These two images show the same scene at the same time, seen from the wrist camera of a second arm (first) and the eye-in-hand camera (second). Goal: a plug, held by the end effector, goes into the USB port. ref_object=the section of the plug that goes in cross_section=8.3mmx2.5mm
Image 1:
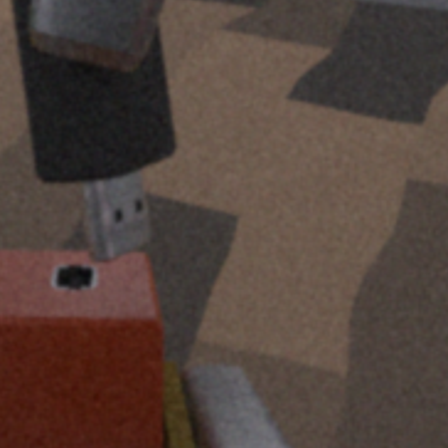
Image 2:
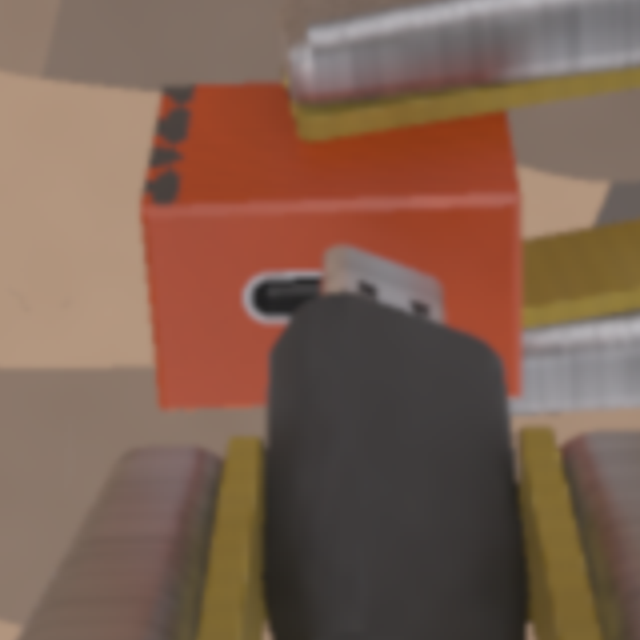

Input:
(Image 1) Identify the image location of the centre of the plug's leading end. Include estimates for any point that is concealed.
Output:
[121, 250]
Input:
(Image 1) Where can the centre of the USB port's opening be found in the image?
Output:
[74, 277]
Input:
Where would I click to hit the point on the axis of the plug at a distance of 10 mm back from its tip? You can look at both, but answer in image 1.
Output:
[104, 132]
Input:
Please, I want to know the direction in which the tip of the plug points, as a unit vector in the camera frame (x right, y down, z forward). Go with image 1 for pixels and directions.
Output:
[0.14, 0.99, -0.01]
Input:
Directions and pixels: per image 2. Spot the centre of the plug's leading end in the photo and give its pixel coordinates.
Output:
[382, 272]
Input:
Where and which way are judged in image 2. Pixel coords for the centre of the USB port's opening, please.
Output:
[317, 296]
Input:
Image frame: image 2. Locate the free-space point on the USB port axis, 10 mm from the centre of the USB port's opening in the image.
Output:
[315, 398]
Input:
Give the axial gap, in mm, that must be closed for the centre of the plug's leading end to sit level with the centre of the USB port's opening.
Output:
3.3 mm
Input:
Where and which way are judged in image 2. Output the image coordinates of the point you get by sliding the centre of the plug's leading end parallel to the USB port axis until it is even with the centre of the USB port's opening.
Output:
[381, 242]
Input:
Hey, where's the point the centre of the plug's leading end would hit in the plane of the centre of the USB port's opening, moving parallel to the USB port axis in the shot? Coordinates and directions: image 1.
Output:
[121, 290]
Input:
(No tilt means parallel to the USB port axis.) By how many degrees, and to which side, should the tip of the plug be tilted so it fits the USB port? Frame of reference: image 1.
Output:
9° to the left
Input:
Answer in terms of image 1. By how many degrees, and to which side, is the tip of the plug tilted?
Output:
9° to the right
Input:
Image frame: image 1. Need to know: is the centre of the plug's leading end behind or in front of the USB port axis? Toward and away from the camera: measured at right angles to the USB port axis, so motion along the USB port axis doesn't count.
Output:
In front
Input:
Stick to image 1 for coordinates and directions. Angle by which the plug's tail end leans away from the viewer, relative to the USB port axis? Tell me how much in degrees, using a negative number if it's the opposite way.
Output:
0
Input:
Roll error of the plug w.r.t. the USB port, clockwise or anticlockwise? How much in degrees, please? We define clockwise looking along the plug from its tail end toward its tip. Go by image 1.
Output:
Clockwise, 29°
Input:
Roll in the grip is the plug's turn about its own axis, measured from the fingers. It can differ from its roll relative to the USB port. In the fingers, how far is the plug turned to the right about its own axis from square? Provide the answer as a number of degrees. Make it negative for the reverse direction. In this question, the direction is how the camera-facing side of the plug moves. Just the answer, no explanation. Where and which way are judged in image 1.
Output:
-29
